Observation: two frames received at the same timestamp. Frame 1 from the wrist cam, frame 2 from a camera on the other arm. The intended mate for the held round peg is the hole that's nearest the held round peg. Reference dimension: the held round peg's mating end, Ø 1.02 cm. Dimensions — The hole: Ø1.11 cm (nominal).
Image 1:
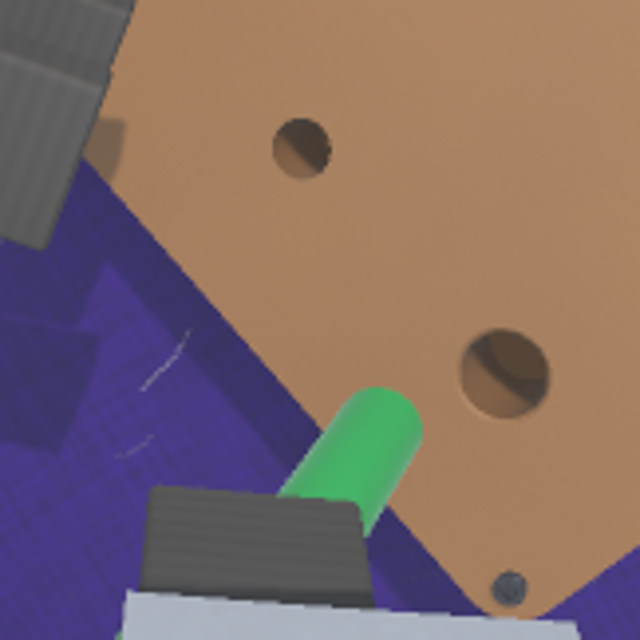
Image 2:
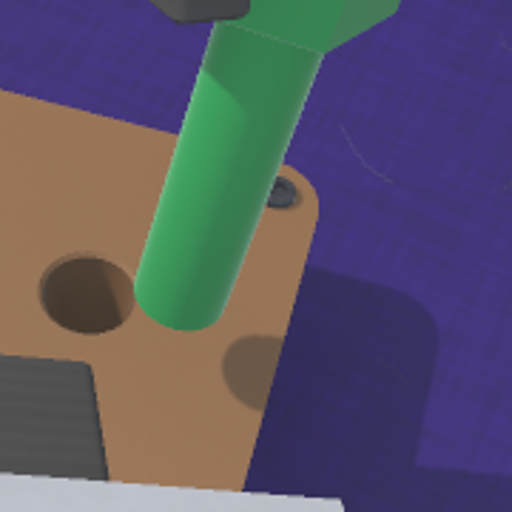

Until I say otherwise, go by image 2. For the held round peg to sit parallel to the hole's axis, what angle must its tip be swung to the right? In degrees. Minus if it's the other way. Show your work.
Tip at [179, 293]
30 mm back along its center line: [249, 93]
If it were straight, that would be at [211, 107]
The difference has a component of 37.2 px to the right
At about 10.88 px/mm, that's 37.2 / 10.88 = 3.4 mm
Its rear end leans asin(3.4 / 30) = 7° that way, so its tip points to the left
=> +7
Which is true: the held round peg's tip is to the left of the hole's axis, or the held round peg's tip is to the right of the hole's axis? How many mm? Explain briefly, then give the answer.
Tip at [179, 293], hole at [89, 292]
Gap along the axis ≈ 12.5 mm
Pushed straight in, it lands at [169, 356]
Its miss has a component of 87.1 px to the right
Scale that way ≈ 8.63 px/mm
Offset = 87.1 / 8.63 = 10.1 mm
=> right, 10.1 mm
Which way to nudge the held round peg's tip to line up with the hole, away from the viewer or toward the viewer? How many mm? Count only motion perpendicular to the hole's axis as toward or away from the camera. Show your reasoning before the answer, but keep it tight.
Image 2: tip at [179, 293], hole at [89, 292]
Image 1: tip at [380, 426], hole at [502, 376]
Let g be the gap along the axis, d the offset away from image 2's camera, and s the offset to the right in image 2
s ≈ 10.1 mm
In image 2 it looks 0.7 mm out along the axis: 0.58 g + 0.82 d - 0.04 s = 0.7
In image 1 it looks -7.8 mm across the axis (right is positive): 1.0 d - 0.03 s = -7.8
Solving: g = 12.5 mm, d = -7.5 mm
=> away, 7.5 mm
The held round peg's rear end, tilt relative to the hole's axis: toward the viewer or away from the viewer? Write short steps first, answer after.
Tip at [179, 293]
30 mm back along its center line: [249, 93]
If it were straight, that would be at [211, 107]
The difference has a component of 20.3 px away from the viewer
At about 7.92 px/mm, that's 20.3 / 7.92 = 2.6 mm
Its rear end leans asin(2.6 / 30) = 5° that way, so its tip points toward the viewer
=> away
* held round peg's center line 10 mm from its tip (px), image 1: [356, 464]
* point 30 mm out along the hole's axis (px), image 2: [104, 124]
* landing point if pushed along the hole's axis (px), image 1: [408, 398]
